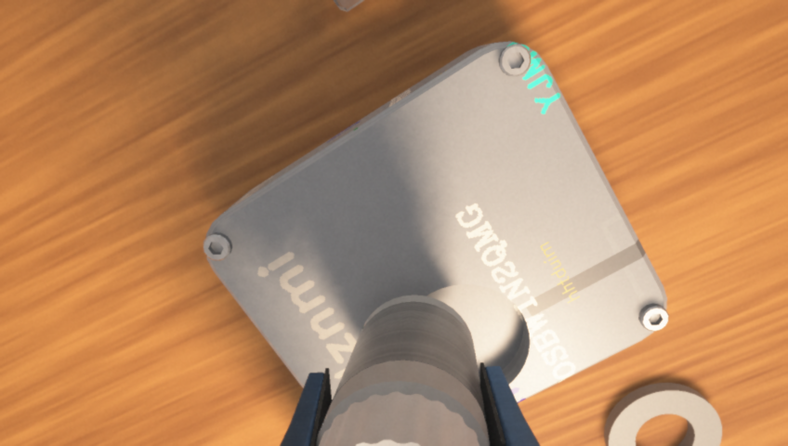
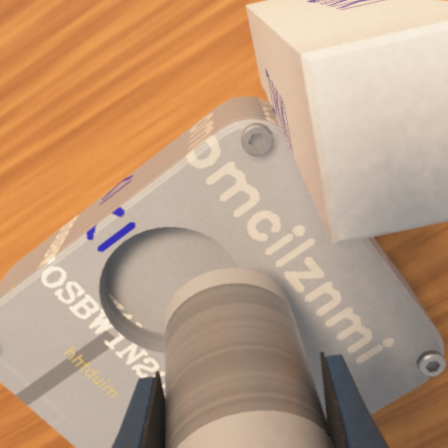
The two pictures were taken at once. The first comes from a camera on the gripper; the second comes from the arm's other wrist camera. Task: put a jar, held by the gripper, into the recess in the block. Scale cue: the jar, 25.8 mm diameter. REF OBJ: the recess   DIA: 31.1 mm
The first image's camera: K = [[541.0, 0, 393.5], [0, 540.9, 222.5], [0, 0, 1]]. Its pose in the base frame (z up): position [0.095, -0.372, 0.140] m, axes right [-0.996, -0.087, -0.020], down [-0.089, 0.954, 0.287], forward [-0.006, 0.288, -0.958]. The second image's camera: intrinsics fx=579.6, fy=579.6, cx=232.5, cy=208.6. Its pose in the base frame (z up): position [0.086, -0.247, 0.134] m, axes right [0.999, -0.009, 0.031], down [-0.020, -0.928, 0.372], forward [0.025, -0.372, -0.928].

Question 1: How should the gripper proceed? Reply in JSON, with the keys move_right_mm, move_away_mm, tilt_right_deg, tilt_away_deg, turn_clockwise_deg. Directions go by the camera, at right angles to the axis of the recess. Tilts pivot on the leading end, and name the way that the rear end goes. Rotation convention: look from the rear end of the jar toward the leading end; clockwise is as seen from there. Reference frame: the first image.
{"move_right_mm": 11.1, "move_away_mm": 4.2, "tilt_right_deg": 3, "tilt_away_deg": 8, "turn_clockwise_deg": 0}
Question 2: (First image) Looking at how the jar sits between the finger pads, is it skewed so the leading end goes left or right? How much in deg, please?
Right, 5°
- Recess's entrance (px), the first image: [464, 344]
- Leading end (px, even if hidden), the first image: [416, 347]
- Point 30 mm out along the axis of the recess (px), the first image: [481, 426]
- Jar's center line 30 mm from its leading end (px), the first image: [408, 415]
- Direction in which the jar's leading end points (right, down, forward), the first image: [0.09, -0.16, 0.98]
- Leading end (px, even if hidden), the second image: [227, 314]
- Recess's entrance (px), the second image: [172, 293]
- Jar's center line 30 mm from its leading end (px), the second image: [246, 433]
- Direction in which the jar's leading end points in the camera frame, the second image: [-0.11, -0.48, 0.87]
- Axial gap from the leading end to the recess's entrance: 0.0063 m
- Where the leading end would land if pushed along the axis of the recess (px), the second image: [226, 298]
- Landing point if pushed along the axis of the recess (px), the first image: [415, 334]
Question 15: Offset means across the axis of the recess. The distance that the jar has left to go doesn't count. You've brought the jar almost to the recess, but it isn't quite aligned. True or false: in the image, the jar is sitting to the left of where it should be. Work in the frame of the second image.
False
